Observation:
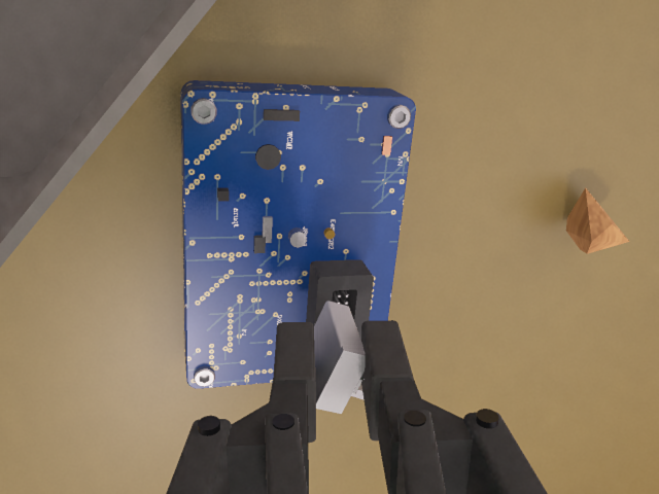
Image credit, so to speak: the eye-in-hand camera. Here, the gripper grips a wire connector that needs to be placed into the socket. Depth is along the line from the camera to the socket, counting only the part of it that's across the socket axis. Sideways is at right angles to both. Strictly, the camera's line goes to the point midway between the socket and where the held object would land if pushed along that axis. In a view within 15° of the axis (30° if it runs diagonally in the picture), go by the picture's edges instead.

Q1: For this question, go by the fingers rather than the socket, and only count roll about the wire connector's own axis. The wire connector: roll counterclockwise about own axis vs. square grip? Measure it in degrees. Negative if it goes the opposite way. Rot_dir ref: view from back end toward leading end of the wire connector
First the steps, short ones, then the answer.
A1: Across its leading end, its midline runs from [314, 324] to [337, 330]
Square in the fingers, that would run from [313, 328] to [338, 326]
So it's rolled about 23° clockwise
So: -23

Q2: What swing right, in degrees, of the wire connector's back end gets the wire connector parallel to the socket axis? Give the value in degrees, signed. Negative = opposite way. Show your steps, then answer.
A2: Leading end at [326, 327]
20 mm back along its center line: [338, 370]
If it were straight, that would be at [344, 366]
The difference has a component of 6.9 px left
At about 3.75 px/mm, that's 6.9 / 3.75 = 1.8 mm
Its back end leans asin(1.8 / 20) = 5° that way, so its leading end points right
So: 5

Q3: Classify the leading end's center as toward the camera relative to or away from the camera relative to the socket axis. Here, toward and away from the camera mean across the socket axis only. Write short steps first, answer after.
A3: Leading end at [326, 327], socket at [342, 316]
Gap along the axis ≈ 6.4 mm
Pushed straight in, it lands at [321, 316]
Its miss has a component of 9.5 px toward the camera
Scale that way ≈ 2.73 px/mm
Offset = 9.5 / 2.73 = 3.5 mm
So: toward

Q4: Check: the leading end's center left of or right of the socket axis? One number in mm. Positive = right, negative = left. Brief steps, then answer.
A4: Leading end at [326, 327], socket at [342, 316]
Gap along the axis ≈ 6.4 mm
Pushed straight in, it lands at [321, 316]
Its miss has a component of 19.4 px left
Scale that way ≈ 3.27 px/mm
Offset = 19.4 / 3.27 = 5.9 mm
So: -5.9

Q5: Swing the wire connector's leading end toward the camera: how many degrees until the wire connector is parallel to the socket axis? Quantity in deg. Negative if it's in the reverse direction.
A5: -1

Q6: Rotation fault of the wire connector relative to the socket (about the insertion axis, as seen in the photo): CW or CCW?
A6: CW

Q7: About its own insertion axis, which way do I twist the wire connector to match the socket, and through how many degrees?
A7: Counterclockwise, through 18 degrees.

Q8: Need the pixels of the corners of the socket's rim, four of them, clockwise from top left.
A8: [332, 290], [357, 289], [352, 341], [328, 342]

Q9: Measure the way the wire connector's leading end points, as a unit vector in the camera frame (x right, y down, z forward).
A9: [-0.17, -0.46, 0.87]
